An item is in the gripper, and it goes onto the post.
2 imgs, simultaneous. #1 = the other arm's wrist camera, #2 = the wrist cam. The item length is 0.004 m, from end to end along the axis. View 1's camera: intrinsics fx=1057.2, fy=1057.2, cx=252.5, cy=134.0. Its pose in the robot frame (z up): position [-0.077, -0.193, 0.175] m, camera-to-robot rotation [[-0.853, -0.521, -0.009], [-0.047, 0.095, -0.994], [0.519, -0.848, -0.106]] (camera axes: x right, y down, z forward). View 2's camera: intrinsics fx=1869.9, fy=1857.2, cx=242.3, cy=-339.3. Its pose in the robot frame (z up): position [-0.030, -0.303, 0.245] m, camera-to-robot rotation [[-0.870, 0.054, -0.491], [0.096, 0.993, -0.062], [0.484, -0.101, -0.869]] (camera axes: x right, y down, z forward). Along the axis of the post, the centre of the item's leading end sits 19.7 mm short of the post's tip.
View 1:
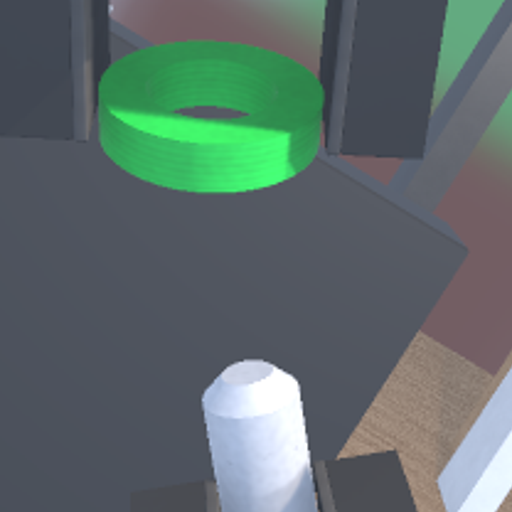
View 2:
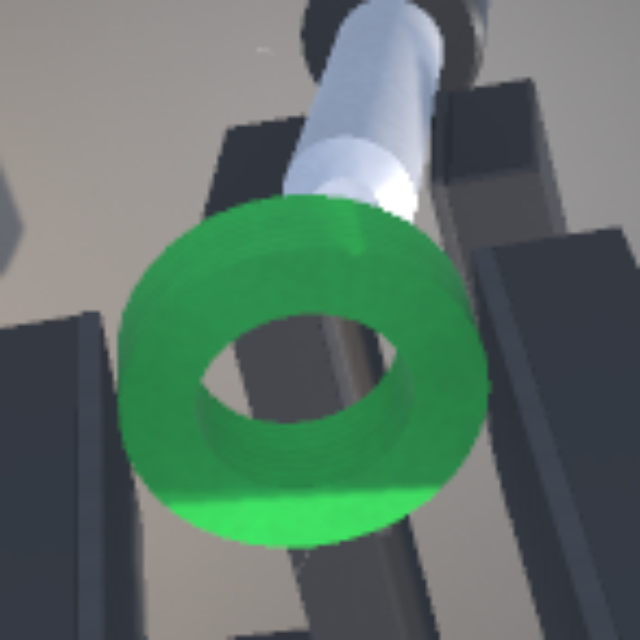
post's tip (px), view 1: [247, 372]
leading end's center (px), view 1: [209, 136]
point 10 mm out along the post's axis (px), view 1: [228, 258]
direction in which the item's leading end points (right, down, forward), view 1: [-0.06, 0.87, 0.49]
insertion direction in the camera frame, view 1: [0.15, 0.96, 0.24]
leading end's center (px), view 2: [295, 340]
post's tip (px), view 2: [344, 213]
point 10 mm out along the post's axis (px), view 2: [325, 286]
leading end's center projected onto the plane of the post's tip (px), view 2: [339, 185]
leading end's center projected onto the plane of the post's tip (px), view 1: [246, 363]
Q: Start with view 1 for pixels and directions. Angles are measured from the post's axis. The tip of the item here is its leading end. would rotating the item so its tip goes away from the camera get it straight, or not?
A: no
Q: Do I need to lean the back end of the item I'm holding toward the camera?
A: No.
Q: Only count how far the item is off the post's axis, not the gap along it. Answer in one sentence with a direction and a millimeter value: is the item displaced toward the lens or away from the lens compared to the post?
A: It is displaced 1.7 mm away from the lens.
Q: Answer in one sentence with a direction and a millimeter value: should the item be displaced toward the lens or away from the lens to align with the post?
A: It should be displaced 1.7 mm toward the lens.
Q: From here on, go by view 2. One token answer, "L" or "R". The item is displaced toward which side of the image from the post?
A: L
